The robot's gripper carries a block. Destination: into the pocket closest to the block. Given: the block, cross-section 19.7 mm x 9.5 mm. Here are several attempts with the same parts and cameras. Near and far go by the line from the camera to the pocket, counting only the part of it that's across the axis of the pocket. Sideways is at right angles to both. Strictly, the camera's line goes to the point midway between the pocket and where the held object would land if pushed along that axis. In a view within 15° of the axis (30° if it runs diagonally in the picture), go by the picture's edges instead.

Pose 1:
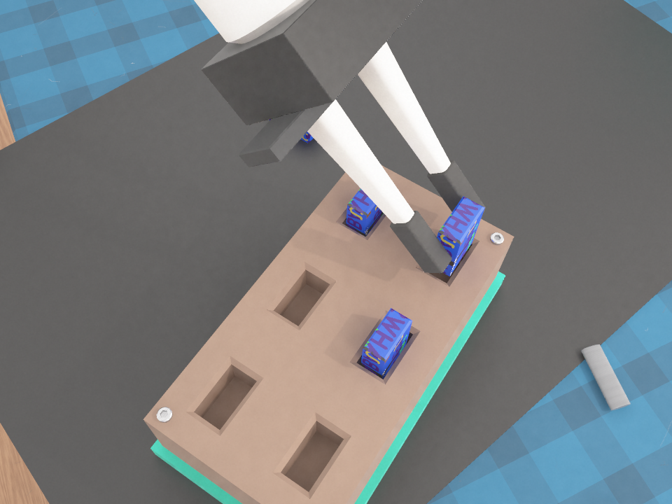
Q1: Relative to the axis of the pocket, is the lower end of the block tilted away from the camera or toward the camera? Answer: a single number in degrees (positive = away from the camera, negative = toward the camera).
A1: 0

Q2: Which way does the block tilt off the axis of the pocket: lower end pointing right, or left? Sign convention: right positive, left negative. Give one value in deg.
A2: 0

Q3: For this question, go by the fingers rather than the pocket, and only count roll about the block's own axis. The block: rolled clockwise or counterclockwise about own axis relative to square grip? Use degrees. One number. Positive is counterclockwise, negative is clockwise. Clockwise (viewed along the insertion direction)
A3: 0

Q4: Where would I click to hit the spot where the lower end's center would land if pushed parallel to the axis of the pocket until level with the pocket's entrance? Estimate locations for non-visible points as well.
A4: [450, 255]

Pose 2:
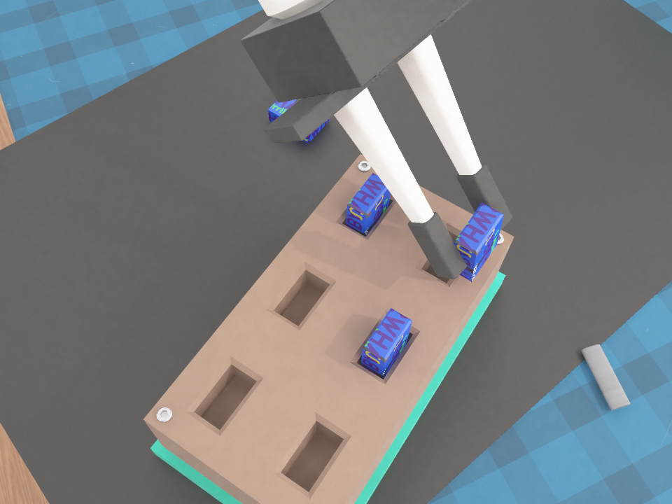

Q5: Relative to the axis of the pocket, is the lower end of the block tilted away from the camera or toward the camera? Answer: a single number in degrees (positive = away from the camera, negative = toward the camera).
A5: 7

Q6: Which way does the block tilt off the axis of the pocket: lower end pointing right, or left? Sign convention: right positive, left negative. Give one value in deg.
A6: 5

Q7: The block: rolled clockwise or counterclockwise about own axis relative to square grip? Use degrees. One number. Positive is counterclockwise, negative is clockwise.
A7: 6

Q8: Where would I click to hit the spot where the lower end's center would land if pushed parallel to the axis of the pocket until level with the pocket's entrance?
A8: [471, 264]

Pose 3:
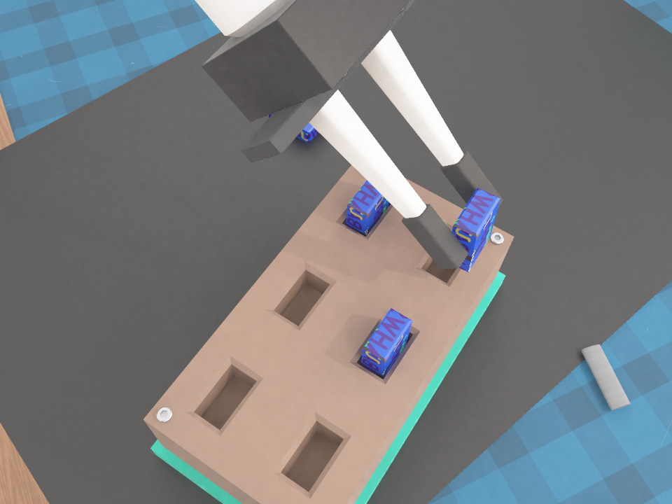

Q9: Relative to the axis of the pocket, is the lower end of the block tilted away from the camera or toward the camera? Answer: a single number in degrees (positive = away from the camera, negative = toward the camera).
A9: 0

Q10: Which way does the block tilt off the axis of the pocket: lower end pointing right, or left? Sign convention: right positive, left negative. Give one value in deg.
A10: 4

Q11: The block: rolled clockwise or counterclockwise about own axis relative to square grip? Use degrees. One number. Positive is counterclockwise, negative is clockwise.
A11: 2

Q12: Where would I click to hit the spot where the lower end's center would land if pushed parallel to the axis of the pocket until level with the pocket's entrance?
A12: [463, 263]

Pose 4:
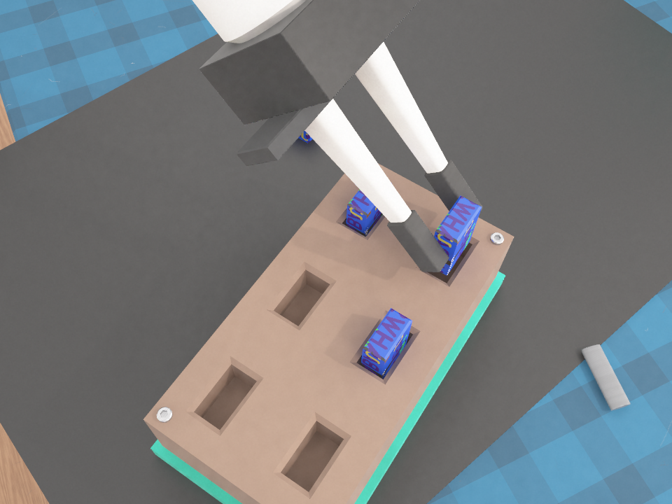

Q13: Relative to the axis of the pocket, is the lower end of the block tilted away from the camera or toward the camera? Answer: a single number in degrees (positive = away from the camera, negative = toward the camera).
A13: 0

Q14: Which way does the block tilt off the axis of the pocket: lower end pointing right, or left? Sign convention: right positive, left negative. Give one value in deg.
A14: 0

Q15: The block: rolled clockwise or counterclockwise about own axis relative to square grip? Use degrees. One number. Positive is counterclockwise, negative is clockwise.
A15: 0

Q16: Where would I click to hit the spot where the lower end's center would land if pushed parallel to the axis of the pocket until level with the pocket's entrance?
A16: [447, 254]

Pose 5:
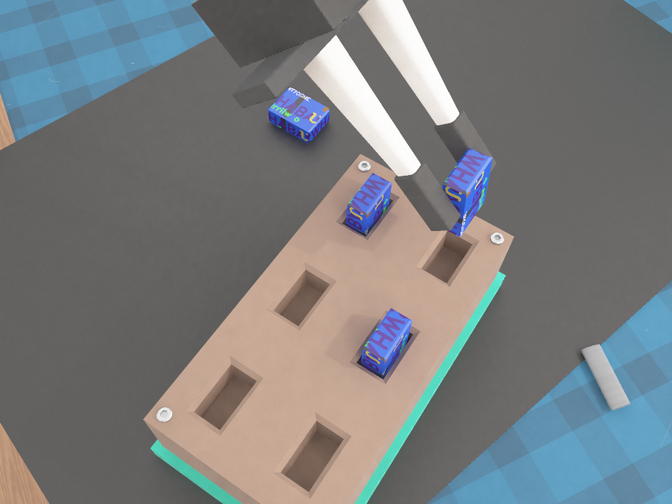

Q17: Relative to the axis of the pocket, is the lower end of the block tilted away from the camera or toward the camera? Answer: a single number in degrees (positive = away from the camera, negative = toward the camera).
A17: -2

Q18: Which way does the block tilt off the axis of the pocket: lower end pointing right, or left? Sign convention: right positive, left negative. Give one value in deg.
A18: 5

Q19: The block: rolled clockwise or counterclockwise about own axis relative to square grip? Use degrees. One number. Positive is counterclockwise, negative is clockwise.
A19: 0

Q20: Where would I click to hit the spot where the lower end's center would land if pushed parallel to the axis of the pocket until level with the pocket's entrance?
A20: [451, 247]
